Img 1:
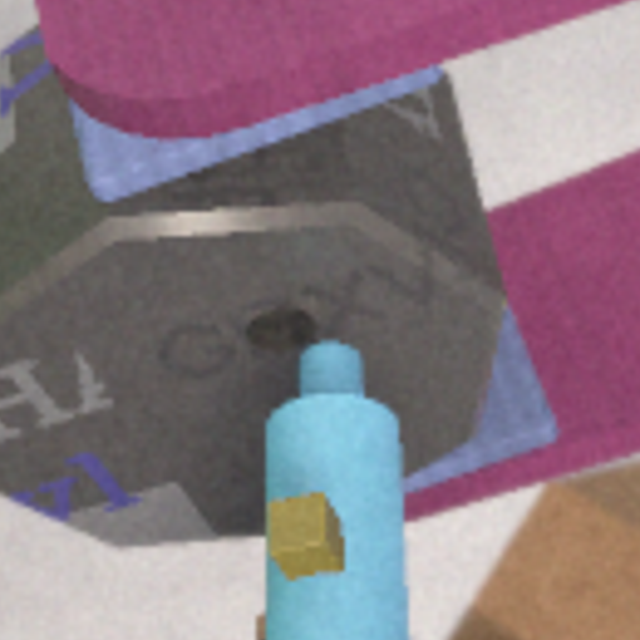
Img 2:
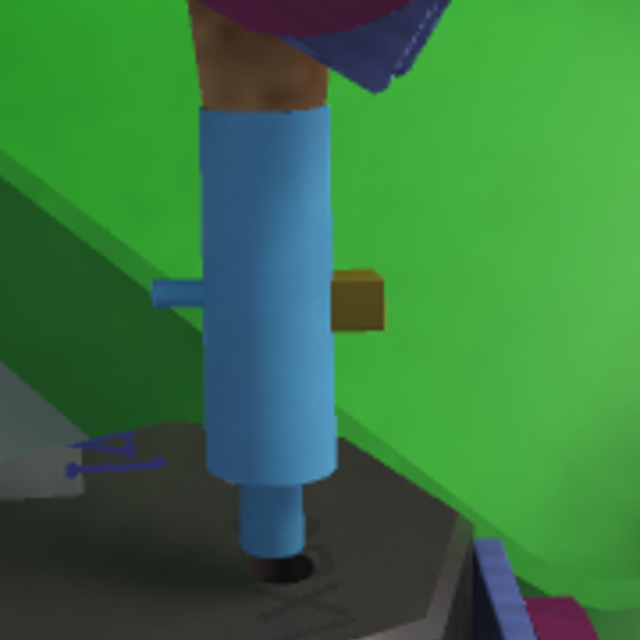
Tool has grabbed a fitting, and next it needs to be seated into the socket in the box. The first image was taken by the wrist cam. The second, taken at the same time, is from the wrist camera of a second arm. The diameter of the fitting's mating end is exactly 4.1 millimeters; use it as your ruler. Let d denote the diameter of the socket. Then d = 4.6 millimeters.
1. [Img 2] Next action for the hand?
Swing the fitting's back end 7° to the near side, pivoting on its tip. Shift the fitting 0.003 m to the far side. Then push it straight in.
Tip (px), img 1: (330,360)
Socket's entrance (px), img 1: (281,329)
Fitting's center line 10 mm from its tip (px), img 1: (333,495)
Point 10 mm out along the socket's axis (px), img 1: (303,459)
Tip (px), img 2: (272,547)
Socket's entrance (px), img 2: (280,566)
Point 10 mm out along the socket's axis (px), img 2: (275,425)
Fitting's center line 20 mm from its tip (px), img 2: (266,240)
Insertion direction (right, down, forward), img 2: [0.05, 0.99, 0.16]
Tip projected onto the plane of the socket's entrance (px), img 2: (273,587)
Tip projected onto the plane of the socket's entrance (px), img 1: (323,324)
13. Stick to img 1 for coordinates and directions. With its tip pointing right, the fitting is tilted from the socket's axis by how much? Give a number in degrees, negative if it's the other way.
7
